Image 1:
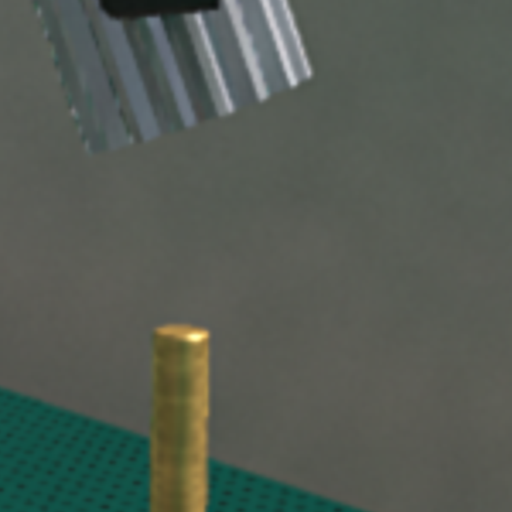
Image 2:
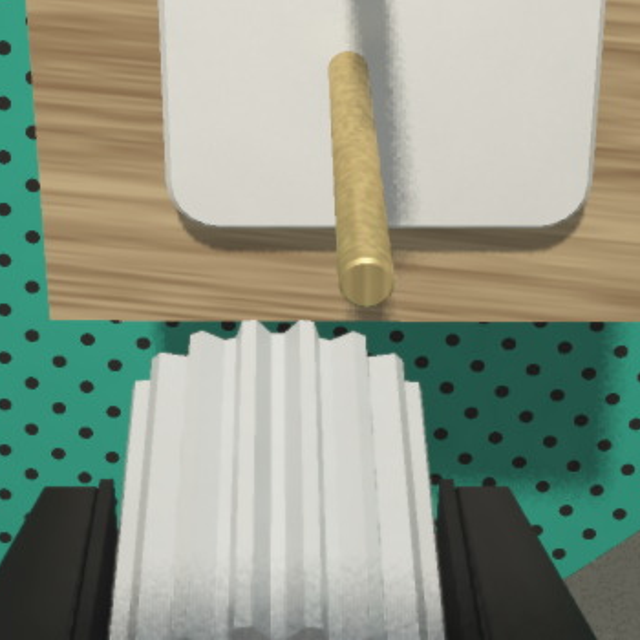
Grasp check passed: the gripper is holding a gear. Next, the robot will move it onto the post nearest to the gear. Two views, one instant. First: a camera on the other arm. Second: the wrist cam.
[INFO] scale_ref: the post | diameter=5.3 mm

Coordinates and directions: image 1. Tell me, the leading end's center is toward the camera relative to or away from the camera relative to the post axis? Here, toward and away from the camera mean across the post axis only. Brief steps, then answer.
Image 1: leading end at [198, 113], post at [180, 330]
Image 2: leading end at [276, 409], post at [366, 284]
Let g be the gap along the axis, d the offset away from image 1's camera, and s the offset to the right in image 1
s ≈ 1.3 mm
In image 1 it looks 20.8 mm out along the axis: 0.98 g + 0.19 d = 20.8
In image 2 it looks -7.8 mm across the axis (right is positive): -1.0 d + 0.05 s = -7.8
Solving: g = 19.7 mm, d = 7.9 mm
So: away
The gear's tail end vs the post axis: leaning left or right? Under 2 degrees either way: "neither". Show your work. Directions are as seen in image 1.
Leading end at [198, 113]
10 mm back along its center line: [163, 15]
If it were straight, that would be at [200, 8]
The difference has a component of 36.5 px left
At about 10.55 px/mm, that's 36.5 / 10.55 = 3.5 mm
Its tail end leans asin(3.5 / 10) = 20° that way, so its leading end points right
So: left
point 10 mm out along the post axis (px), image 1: [182, 224]
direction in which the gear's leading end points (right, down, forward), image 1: [0.34, 0.93, 0.11]
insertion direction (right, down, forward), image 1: [0.00, 0.99, 0.14]
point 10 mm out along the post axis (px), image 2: [372, 347]
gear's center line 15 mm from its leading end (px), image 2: [276, 602]
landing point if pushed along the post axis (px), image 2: [281, 274]
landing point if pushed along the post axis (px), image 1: [194, 315]
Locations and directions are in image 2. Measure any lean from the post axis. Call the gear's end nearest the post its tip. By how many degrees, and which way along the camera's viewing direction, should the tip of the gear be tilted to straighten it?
20° away from the camera
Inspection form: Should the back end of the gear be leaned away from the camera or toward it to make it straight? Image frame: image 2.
The back end should be leaned 20° toward the camera.
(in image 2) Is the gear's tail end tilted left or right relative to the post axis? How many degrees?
0 degrees
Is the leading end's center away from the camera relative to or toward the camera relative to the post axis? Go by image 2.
toward
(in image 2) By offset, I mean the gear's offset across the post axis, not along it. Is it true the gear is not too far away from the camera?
Yes
